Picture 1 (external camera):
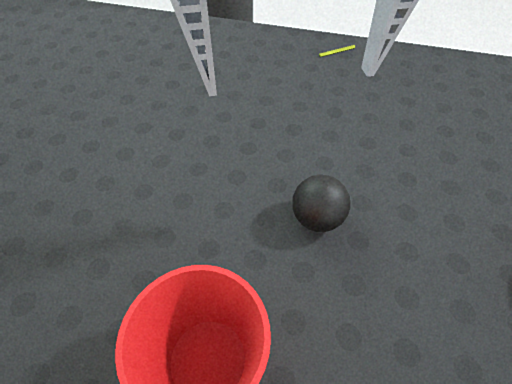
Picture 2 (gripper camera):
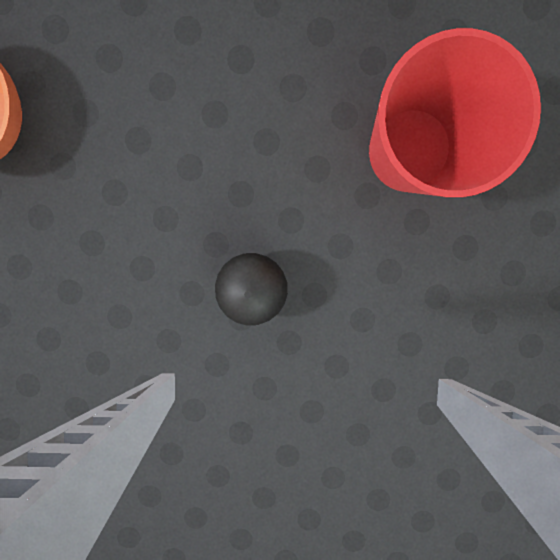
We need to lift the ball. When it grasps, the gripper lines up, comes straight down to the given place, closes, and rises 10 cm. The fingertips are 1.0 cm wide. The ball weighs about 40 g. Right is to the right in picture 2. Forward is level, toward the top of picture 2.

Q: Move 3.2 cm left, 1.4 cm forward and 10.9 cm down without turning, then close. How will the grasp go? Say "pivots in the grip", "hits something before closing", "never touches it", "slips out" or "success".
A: success

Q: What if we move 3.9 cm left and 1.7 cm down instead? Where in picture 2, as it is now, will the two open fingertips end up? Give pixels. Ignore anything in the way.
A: [94, 370] and [326, 375]
